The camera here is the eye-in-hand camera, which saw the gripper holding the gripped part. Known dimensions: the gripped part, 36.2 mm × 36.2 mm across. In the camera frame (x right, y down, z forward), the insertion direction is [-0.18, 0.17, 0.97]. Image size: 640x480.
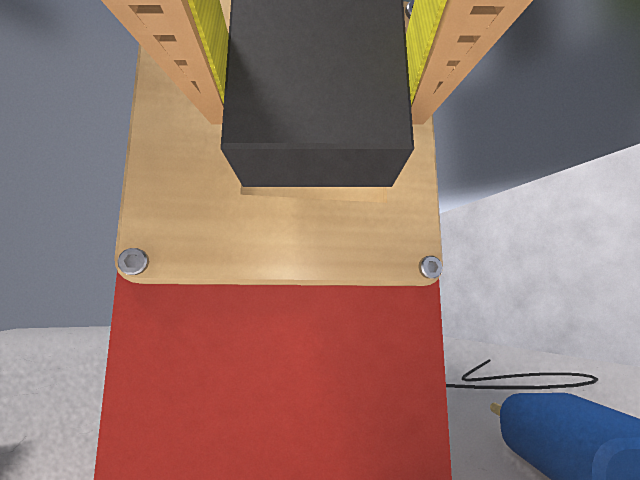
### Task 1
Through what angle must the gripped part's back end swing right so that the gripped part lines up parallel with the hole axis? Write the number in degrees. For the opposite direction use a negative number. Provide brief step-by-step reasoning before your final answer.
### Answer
Leading end at x=317, y=122
20 mm back along its center line: x=317, y=63
If it were straight, that would be at x=334, y=68
The difference has a component of 18.2 px left
At about 5.13 px/mm, that's 18.2 / 5.13 = 3.5 mm
Its back end leans asin(3.5 / 20) = 10° that way, so its leading end points right
=> +10
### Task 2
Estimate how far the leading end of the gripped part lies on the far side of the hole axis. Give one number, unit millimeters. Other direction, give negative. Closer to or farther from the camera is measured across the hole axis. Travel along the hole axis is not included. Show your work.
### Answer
Leading end at x=317, y=122, hole at x=316, y=130
Gap along the axis ≈ 15.3 mm
Pushed straight in, it lands at x=308, y=148
Its miss has a component of 20.2 px toward the camera
Scale that way ≈ 2.98 px/mm
Offset = 20.2 / 2.98 = 6.8 mm
=> -6.8
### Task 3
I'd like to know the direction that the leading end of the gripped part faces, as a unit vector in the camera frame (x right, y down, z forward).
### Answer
[-0.01, 0.22, 0.97]
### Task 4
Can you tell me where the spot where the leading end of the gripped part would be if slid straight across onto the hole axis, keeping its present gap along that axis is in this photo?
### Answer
x=326, y=100
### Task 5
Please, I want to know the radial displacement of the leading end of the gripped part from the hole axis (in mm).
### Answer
6.8 mm
